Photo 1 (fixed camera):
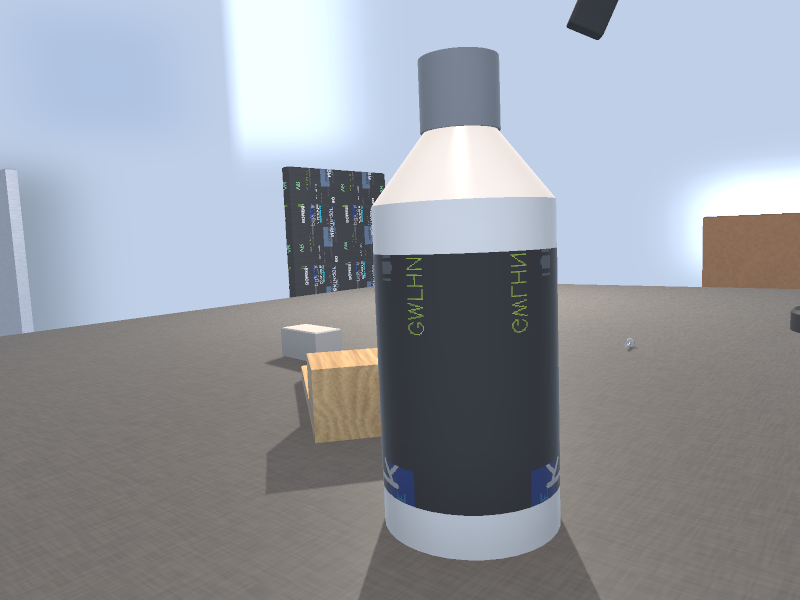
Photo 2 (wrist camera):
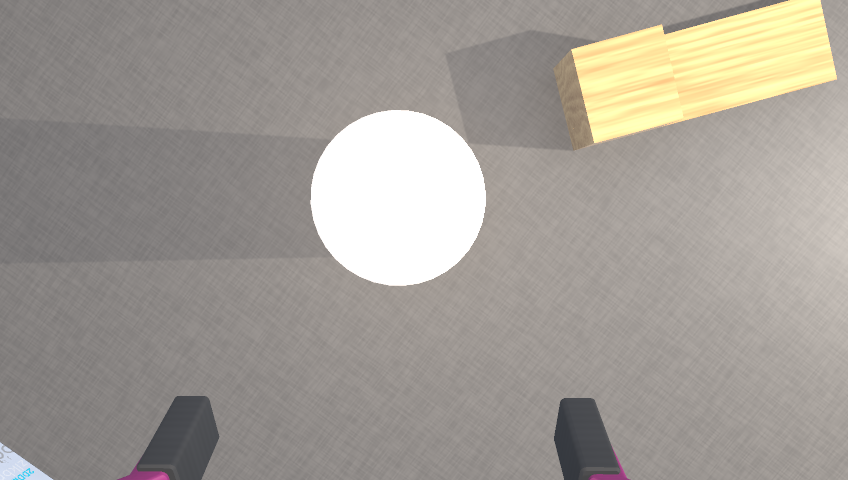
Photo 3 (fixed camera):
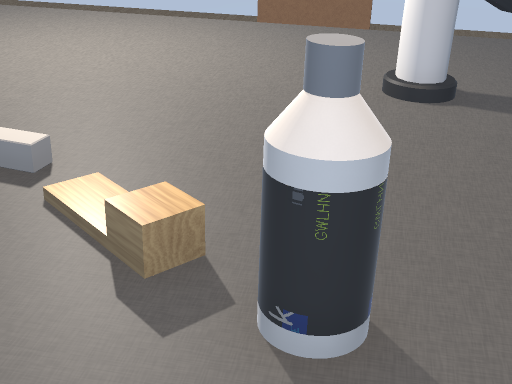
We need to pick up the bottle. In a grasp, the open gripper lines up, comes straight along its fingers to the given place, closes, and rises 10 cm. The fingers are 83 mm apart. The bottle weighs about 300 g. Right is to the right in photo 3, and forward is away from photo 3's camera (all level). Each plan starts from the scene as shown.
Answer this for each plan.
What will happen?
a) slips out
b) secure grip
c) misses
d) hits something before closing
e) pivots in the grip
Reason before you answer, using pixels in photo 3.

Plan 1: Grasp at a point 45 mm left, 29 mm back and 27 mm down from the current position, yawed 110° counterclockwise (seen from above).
Open fingertips: [283, 69] and [390, 43]
Their height above the table: 158 mm
Way in: clear.
The fingers overlap it by 10 mm from their tips.
Width at the pads: 27 mm
Once gripped, the pads press on it head-on.
Weight: about 300 g
Center of mass: [320, 220]
The pads can hold that.
Answer: b

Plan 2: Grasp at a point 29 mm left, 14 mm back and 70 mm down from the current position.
Open fingertips: [320, 107] and [411, 159]
Their height above the table: 115 mm
Way in: clear.
The fingers overlap it by 12 mm from their tips.
They meet a corner or a slope.
That's too steep for friction to hold.
Answer: a
